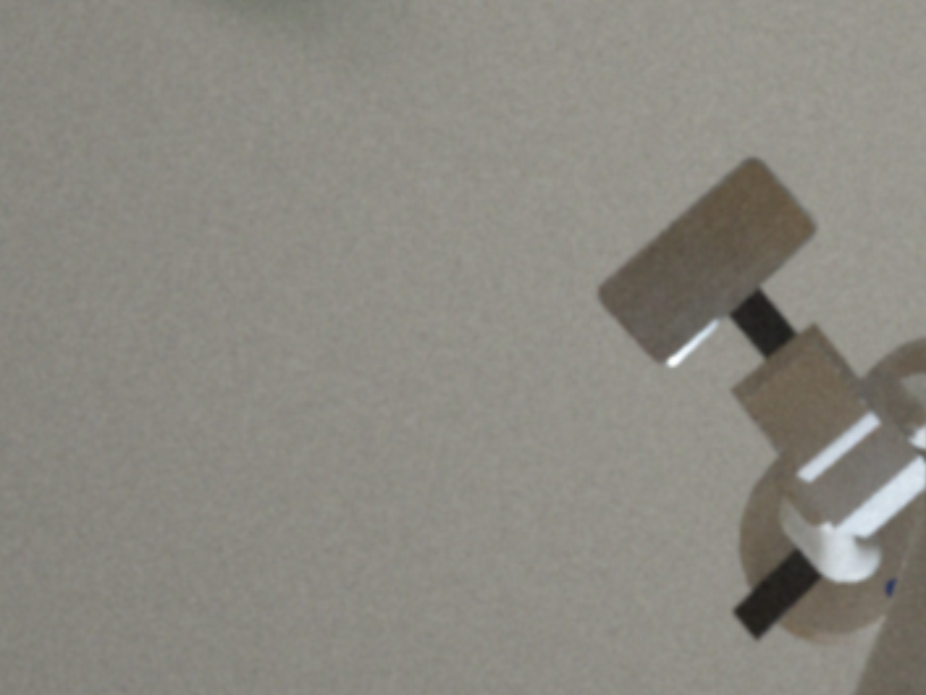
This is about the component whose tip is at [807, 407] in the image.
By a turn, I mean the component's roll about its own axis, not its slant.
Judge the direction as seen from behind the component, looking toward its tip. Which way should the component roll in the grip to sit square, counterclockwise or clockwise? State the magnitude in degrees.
clockwise, 4°
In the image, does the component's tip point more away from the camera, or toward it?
toward
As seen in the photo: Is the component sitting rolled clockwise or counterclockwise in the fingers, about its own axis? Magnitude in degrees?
clockwise, 4°
